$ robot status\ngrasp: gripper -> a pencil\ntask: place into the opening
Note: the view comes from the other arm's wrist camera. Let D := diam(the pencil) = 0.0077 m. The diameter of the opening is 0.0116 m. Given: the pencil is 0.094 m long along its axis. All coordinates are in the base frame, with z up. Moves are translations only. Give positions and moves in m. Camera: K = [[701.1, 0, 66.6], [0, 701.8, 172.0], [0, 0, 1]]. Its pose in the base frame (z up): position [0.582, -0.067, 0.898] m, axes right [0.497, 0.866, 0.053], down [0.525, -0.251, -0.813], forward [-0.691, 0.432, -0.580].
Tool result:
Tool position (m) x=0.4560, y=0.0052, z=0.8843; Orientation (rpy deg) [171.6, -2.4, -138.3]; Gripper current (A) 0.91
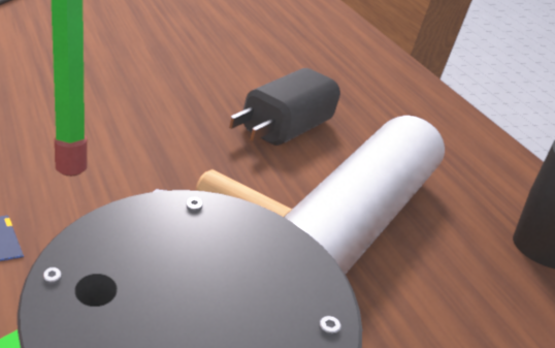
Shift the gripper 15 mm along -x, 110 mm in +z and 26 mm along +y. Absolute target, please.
x=0.4410, y=0.0312, z=0.9943

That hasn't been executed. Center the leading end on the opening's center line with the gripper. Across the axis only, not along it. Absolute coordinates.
x=0.4617, y=0.0054, z=0.8843
